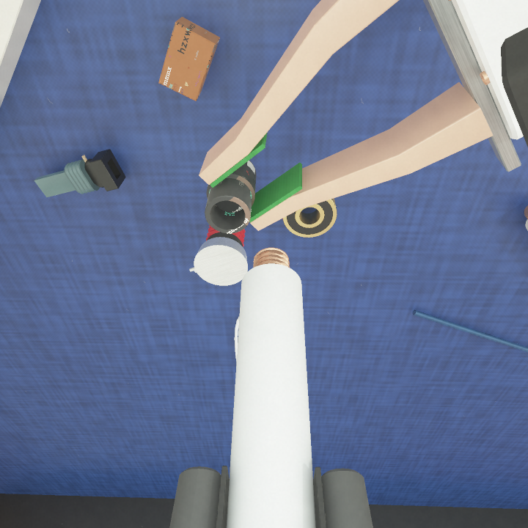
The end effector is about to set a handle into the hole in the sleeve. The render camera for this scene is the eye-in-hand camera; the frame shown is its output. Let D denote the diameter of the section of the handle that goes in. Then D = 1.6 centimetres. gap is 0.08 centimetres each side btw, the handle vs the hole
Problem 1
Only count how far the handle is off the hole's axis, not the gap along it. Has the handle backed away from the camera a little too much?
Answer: Yes
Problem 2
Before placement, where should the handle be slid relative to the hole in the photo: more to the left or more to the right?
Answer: It should be slid more to the left.
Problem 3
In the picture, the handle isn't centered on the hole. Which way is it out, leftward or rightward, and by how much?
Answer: Rightward, 21.9 mm
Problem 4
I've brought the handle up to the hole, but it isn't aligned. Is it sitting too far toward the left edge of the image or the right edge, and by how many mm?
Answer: The right edge, 21.9 mm
